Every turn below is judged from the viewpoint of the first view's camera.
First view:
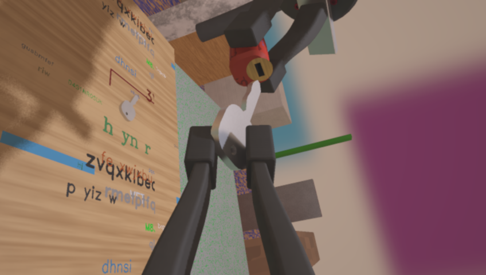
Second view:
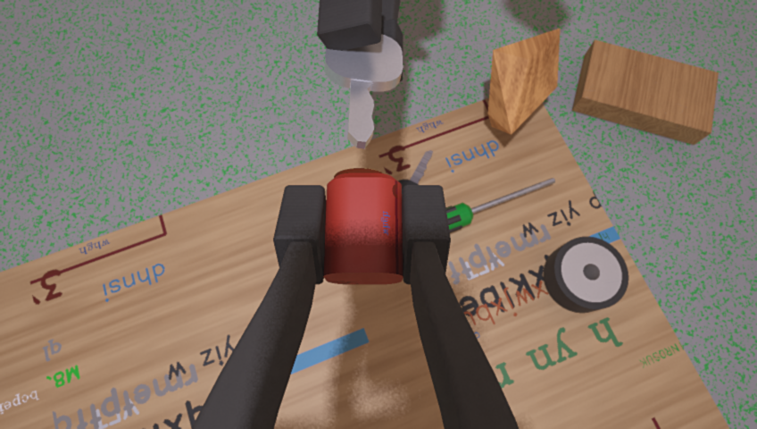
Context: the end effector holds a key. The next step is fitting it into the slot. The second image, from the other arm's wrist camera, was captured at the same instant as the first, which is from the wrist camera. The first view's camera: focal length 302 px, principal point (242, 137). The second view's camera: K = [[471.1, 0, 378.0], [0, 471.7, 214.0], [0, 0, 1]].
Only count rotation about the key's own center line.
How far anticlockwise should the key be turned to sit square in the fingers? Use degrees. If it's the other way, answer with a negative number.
-30
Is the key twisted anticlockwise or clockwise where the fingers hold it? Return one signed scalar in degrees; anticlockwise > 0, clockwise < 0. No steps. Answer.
30
